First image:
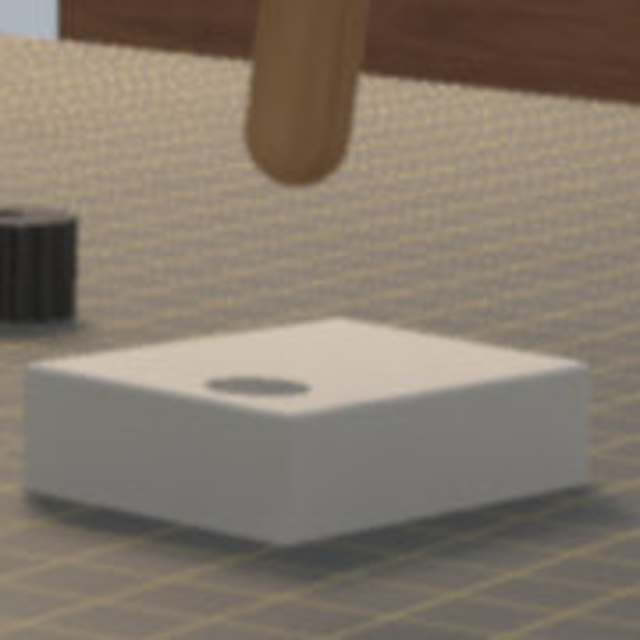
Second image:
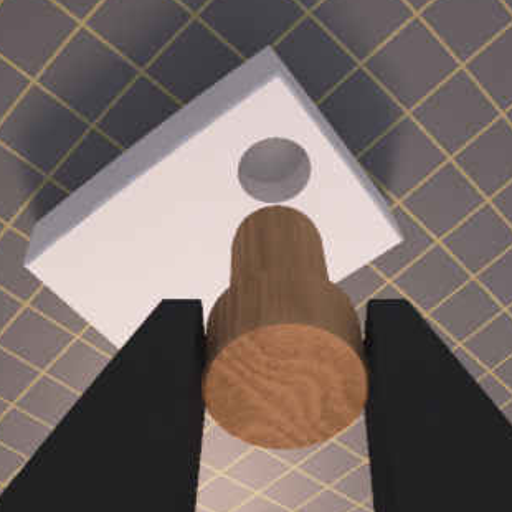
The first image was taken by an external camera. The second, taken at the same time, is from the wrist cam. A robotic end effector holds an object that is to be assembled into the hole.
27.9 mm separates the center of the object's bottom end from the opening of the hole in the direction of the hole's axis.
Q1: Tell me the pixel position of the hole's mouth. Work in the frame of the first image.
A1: [257, 386]
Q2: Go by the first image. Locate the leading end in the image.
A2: [290, 184]
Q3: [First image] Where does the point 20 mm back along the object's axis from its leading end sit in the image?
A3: [310, 36]
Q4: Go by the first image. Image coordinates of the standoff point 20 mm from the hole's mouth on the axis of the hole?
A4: [262, 240]
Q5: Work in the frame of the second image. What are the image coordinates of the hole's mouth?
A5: [274, 171]
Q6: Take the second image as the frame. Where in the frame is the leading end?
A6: [275, 230]
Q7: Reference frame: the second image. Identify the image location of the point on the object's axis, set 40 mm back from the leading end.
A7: [286, 383]
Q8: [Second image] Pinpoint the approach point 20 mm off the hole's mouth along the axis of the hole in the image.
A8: [287, 221]
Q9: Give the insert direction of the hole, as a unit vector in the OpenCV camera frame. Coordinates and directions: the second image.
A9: [-0.12, -0.62, 0.78]
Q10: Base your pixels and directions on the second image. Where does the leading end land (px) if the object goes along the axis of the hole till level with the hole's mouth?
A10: [260, 157]
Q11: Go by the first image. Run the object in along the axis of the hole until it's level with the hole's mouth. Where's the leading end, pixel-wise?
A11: [284, 391]
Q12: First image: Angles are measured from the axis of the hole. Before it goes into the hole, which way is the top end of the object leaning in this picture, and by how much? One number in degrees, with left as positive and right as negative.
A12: -6°
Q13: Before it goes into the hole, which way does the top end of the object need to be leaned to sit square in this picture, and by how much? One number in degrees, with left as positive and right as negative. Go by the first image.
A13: 6°
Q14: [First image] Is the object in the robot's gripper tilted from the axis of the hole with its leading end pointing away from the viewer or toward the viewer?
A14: Away
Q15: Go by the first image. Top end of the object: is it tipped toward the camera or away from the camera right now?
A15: toward
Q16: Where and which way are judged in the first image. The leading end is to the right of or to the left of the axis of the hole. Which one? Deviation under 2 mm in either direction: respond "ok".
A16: Right
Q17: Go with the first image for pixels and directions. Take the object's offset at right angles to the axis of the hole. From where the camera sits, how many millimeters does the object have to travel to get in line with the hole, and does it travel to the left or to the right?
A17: 3.6 mm, to the left
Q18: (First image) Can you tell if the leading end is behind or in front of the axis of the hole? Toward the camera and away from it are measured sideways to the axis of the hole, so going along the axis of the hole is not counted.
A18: In front
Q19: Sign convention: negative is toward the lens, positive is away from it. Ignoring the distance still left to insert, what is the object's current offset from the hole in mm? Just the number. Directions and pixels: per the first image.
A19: -2.4
